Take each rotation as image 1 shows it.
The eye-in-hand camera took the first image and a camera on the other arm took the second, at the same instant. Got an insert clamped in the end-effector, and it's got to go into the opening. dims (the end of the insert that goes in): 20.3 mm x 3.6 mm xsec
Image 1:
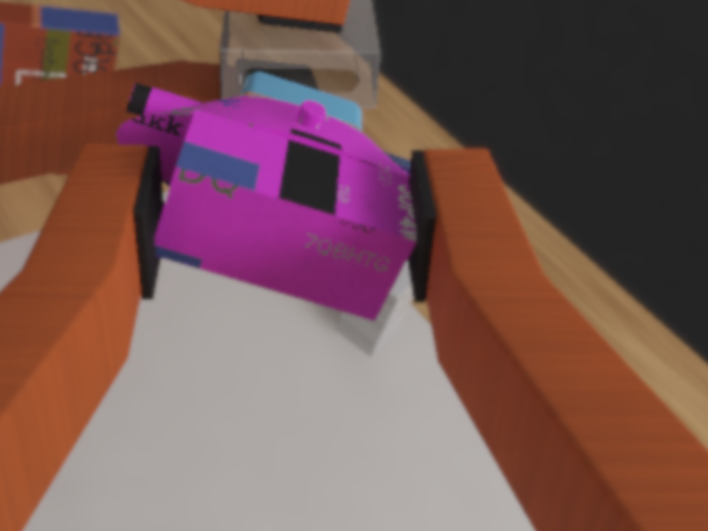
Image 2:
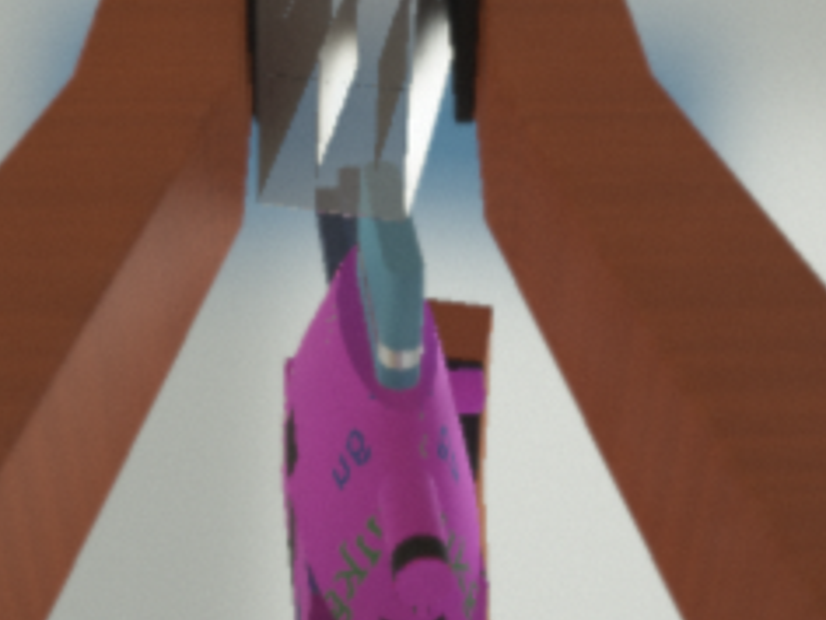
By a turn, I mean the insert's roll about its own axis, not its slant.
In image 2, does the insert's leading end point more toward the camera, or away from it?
Toward
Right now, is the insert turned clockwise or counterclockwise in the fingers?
Clockwise
